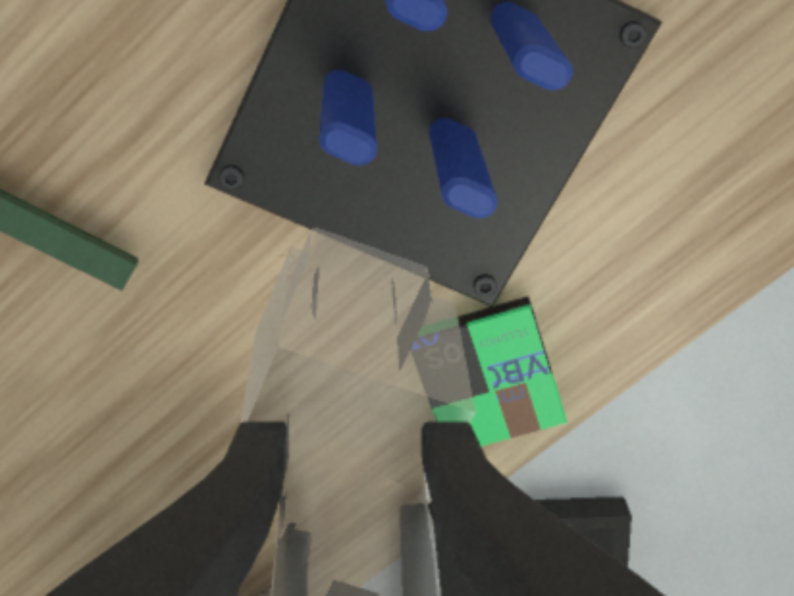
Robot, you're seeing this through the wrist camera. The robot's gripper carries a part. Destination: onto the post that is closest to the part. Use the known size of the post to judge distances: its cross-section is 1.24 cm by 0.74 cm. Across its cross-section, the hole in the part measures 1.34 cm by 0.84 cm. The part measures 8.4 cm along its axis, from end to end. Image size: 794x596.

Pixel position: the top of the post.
(348, 146)
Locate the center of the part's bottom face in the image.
(354, 285)
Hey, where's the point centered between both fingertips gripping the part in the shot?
(355, 441)
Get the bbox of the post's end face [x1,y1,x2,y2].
[325, 130, 370, 161]
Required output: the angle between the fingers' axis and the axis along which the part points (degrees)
22
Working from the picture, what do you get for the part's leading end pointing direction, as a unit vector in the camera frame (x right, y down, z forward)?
[0.00, -0.38, 0.93]
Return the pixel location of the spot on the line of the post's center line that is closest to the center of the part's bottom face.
(347, 262)
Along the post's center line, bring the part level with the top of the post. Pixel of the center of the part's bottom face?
(353, 164)
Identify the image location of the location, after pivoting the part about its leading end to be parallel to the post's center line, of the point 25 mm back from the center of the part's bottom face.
(355, 371)
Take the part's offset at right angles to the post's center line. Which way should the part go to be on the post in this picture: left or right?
left
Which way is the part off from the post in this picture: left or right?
right
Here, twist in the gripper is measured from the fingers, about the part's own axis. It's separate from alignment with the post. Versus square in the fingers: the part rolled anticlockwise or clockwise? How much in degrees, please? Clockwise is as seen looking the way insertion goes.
22° clockwise
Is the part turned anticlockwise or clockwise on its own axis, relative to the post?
anticlockwise
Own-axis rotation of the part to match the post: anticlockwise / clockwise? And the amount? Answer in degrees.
4° clockwise
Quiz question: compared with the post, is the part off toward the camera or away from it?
Away from it
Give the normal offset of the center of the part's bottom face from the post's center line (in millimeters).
4.2
